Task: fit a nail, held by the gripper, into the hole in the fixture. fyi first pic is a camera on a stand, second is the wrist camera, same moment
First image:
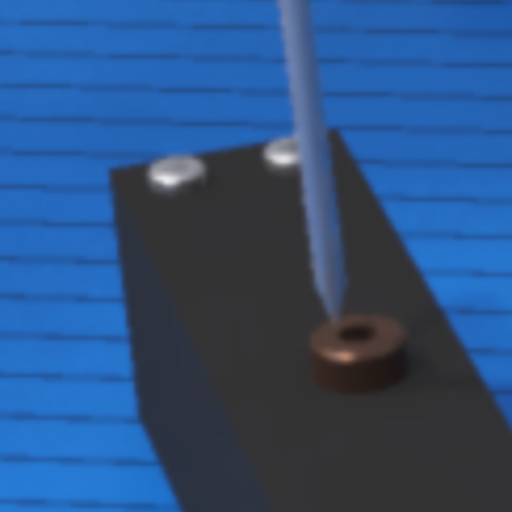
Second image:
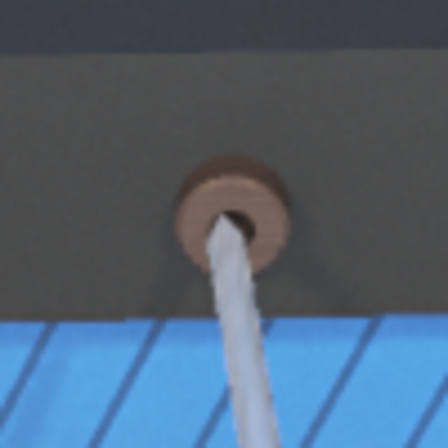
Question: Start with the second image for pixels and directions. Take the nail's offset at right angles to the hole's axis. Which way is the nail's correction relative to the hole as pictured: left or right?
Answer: Right
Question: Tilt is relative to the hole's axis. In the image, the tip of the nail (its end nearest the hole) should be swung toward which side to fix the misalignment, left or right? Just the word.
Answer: right
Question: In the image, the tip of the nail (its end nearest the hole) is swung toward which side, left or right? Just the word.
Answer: left
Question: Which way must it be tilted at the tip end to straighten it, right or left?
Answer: right
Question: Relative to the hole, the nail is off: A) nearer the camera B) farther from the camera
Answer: A
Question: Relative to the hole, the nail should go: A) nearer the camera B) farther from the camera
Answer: B
